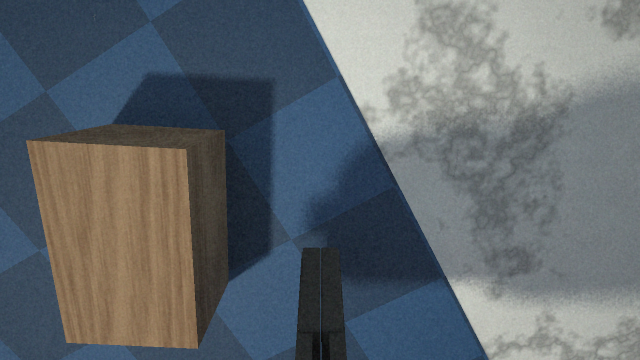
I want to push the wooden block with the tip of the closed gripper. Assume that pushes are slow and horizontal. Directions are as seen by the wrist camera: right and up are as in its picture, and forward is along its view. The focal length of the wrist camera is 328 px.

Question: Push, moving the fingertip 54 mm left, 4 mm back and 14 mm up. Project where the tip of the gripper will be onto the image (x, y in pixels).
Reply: (177, 232)

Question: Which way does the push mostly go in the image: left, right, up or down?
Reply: left

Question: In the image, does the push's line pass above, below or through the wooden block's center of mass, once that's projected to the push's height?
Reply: Through it

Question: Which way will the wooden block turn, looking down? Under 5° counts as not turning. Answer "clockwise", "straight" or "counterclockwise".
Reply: straight

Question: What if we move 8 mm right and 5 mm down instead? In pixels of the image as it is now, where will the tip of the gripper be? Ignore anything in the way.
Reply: (341, 279)

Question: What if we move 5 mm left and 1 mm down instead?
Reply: (308, 268)

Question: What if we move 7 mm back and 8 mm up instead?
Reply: (320, 250)

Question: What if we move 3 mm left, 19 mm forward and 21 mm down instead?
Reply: (312, 302)
